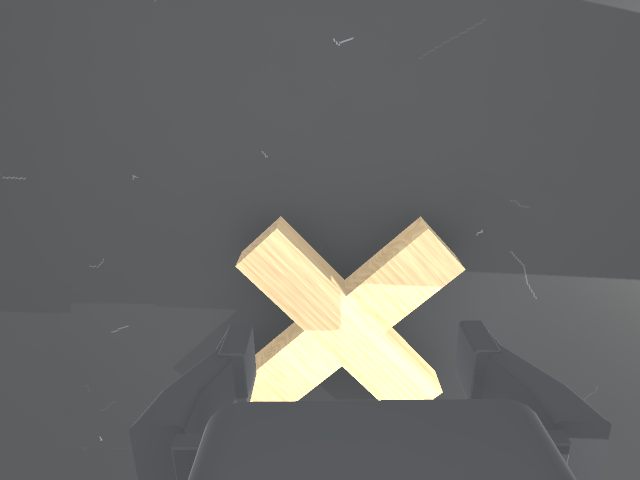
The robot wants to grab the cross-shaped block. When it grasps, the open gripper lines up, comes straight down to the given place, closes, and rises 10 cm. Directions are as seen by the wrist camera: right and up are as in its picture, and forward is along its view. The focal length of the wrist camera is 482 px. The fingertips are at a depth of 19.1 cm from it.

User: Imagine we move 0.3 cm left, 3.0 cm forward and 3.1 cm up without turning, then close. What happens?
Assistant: A finger hits the cross-shaped block on the way in.
